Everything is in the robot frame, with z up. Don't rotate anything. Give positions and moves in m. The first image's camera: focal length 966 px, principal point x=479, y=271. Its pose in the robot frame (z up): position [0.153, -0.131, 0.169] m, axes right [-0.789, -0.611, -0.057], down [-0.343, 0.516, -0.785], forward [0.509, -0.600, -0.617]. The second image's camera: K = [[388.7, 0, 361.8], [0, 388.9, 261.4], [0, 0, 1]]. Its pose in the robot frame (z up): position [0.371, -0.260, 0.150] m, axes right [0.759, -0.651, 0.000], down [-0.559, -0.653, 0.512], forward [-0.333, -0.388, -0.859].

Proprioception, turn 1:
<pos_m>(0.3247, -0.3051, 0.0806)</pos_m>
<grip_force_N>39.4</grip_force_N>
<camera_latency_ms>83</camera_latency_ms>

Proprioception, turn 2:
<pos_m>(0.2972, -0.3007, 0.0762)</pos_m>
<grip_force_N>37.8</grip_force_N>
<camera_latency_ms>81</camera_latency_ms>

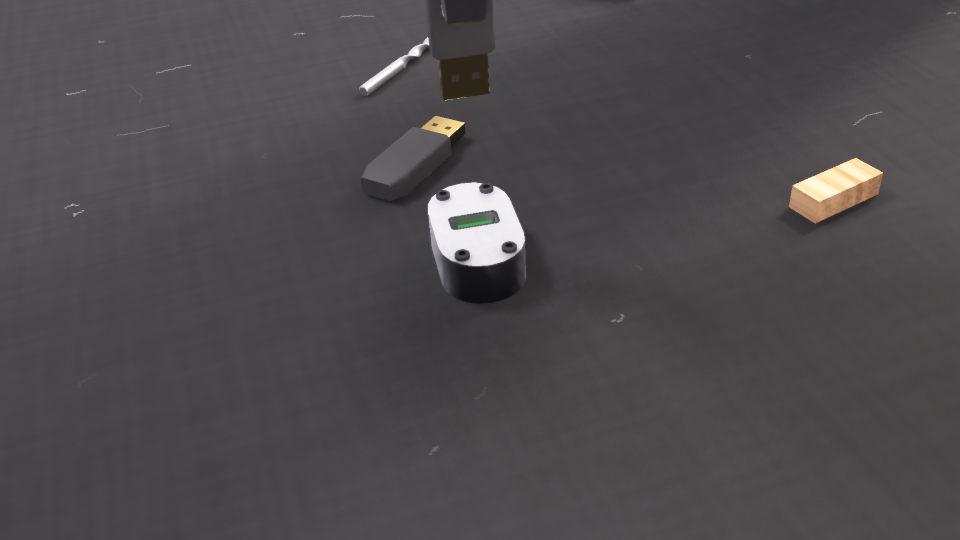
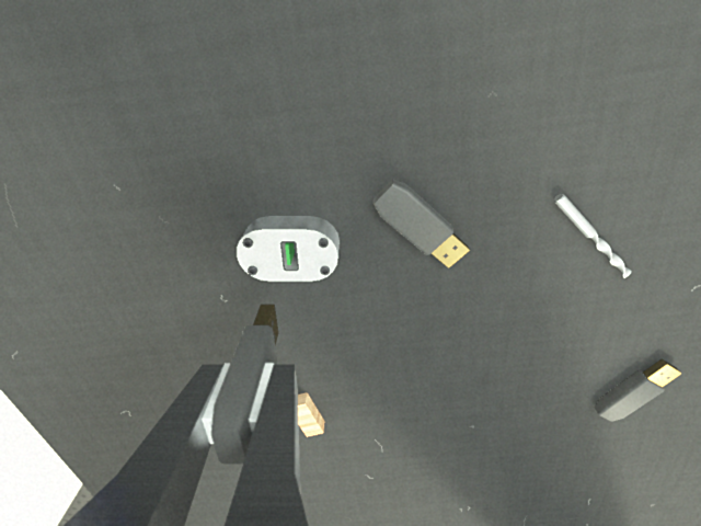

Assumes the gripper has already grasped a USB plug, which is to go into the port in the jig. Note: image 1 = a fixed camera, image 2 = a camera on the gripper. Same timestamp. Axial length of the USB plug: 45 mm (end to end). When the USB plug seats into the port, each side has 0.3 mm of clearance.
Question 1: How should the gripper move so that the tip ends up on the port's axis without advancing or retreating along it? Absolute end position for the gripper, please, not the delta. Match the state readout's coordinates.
(0.2973, -0.3006, 0.0762)
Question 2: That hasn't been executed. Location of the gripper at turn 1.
(0.3247, -0.3051, 0.0806)
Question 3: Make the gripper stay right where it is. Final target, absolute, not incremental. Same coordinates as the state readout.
(0.2972, -0.3007, 0.0762)
